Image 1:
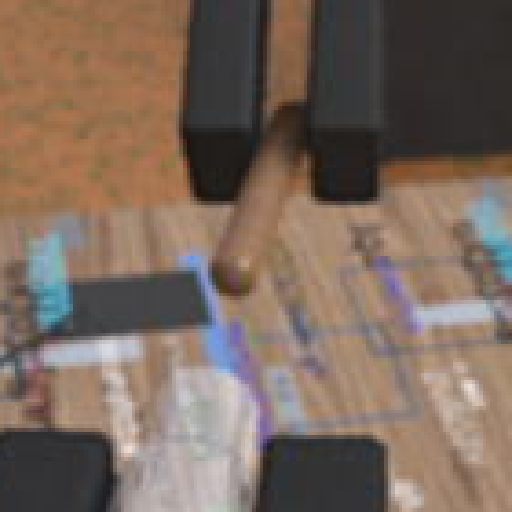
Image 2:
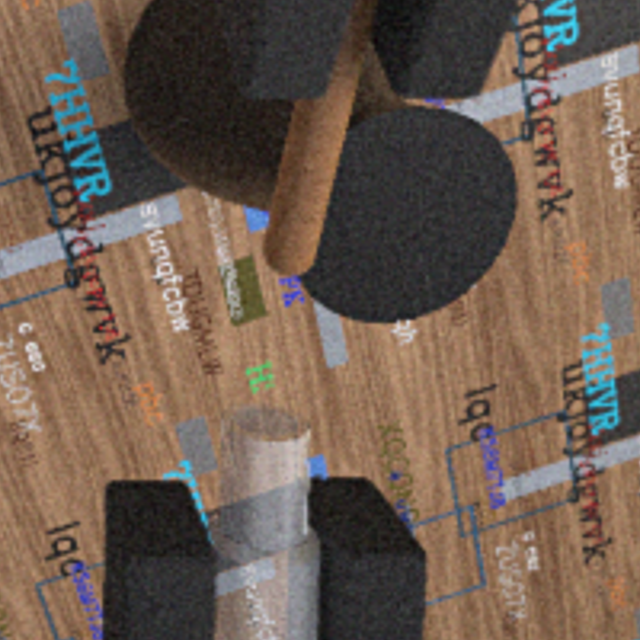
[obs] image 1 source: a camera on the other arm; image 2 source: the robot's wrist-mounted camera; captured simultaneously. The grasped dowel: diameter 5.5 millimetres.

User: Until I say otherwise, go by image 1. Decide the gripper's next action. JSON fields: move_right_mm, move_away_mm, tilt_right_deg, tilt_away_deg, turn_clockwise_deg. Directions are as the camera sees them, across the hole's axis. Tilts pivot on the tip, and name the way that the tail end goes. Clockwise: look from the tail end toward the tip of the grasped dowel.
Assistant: {"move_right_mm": 0.2, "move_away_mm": 3.5, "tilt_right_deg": -6, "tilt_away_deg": 11, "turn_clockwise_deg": 0}
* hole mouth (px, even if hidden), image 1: (205, 411)
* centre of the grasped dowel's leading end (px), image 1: (228, 288)
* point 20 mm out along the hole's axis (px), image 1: (225, 309)
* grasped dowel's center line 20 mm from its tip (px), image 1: (267, 186)
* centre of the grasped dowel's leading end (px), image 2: (282, 273)
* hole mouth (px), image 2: (264, 421)
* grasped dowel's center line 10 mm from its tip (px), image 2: (303, 188)
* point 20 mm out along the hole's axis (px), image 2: (269, 250)
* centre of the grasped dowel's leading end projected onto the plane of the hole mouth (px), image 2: (278, 435)
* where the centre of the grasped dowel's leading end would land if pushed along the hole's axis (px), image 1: (209, 380)
